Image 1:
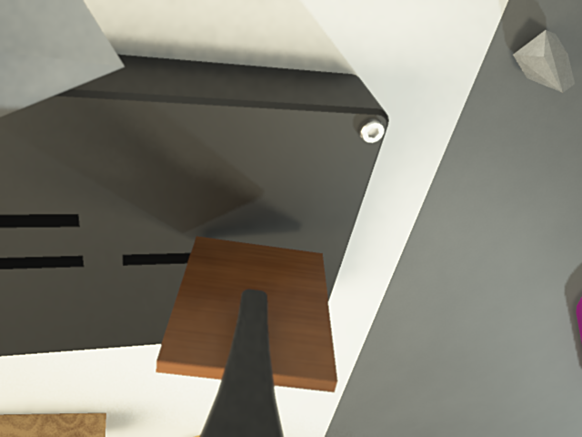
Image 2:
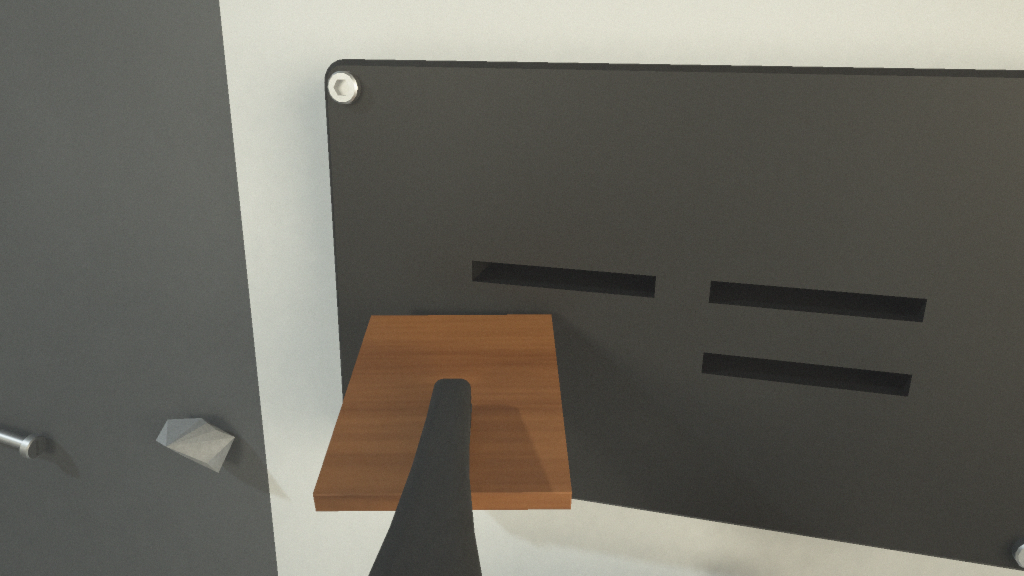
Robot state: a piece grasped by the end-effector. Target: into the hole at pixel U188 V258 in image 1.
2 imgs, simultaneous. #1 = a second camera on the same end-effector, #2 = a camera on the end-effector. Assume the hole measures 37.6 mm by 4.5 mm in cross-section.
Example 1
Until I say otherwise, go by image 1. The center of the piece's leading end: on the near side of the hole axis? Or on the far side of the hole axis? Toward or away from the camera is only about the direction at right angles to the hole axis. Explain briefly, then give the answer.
Image 1: leading end at [259, 249], hole at [188, 258]
Image 2: leading end at [461, 321], hole at [560, 278]
Let g be the gap along the axis, d the offset away from image 1's camera, and s the offset to the right in image 1
s ≈ 20.5 mm
In image 1 it looks -0.1 mm out along the axis: 0.7 g + 0.71 d - 0.07 s = -0.1
In image 2 it looks 18.3 mm out along the axis: 0.33 g - 0.7 d + 0.63 s = 18.3
Solving: g = 6.6 mm, d = -4.6 mm
Final answer: Near side
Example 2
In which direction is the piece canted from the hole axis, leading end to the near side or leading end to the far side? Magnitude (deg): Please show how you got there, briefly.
Leading end at [259, 249]
10 mm back along its center line: [257, 268]
If it were straight, that would be at [265, 274]
The difference has a component of 6.0 px to the near side
At about 2.52 px/mm, that's 6.0 / 2.52 = 2.4 mm
Its back end leans asin(2.4 / 10) = 14° that way, so its leading end points to the far side
Final answer: Far side, 14°
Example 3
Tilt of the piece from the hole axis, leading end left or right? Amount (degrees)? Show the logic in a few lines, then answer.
Leading end at [259, 249]
10 mm back along its center line: [257, 268]
If it were straight, that would be at [265, 274]
The difference has a component of 7.5 px left
At about 3.68 px/mm, that's 7.5 / 3.68 = 2.0 mm
Its back end leans asin(2.0 / 10) = 12° that way, so its leading end points right
Final answer: Right, 12°
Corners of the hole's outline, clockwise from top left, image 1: [122, 254], [251, 251], [249, 261], [122, 265]
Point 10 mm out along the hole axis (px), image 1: [191, 282]
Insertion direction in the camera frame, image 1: [-0.23, -0.64, 0.74]
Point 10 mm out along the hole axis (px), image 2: [551, 293]
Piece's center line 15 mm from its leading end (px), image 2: [457, 363]
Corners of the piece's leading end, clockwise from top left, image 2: [371, 315], [551, 313], [550, 328], [372, 329]
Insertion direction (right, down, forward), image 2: [0.25, -0.28, 0.93]
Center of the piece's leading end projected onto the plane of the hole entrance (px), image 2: [471, 311]
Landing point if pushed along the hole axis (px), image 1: [255, 234]
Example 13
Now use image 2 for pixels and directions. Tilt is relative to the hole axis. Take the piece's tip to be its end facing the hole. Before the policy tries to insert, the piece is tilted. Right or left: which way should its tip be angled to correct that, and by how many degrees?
Right, 14 degrees
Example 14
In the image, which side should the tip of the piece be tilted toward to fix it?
Right
